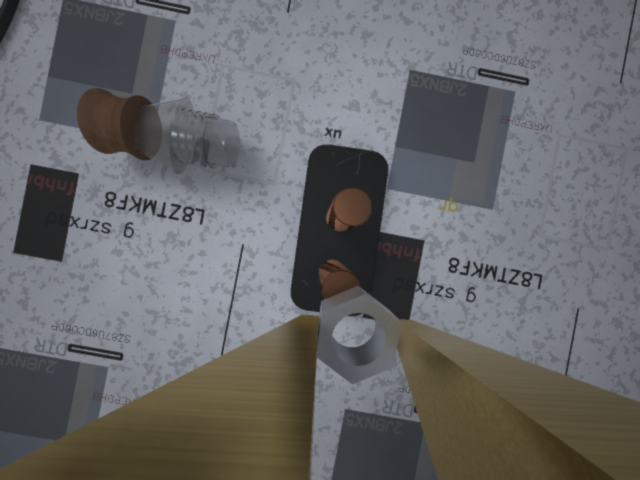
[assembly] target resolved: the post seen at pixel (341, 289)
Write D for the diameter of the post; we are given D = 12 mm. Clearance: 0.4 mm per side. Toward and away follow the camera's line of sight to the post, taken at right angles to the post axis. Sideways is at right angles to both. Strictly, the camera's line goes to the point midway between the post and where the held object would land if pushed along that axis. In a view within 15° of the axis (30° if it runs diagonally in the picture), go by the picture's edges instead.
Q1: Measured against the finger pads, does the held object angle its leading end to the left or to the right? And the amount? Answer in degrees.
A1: left, 2°
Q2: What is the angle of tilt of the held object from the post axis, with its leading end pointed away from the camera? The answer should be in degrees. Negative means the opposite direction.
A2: -1
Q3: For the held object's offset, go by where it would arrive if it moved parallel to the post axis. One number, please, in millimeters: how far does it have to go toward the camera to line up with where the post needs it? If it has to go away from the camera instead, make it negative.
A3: +9.6 mm
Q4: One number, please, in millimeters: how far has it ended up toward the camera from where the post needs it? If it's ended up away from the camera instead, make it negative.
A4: -9.6 mm
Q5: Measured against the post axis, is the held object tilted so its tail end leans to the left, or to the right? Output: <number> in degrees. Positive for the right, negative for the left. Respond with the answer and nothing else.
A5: -1
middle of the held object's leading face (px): (352, 324)
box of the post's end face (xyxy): [321, 270, 360, 309]
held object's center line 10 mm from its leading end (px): (358, 339)
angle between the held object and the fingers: 8°
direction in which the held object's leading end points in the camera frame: [-0.02, -0.02, 1.00]
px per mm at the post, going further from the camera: 3.4
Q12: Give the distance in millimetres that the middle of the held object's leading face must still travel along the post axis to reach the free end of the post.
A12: Unclear when looking along the axis: probably 0 to 10 mm. A look from the side would help.
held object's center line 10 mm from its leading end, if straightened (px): (358, 338)
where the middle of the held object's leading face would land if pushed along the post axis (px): (350, 321)
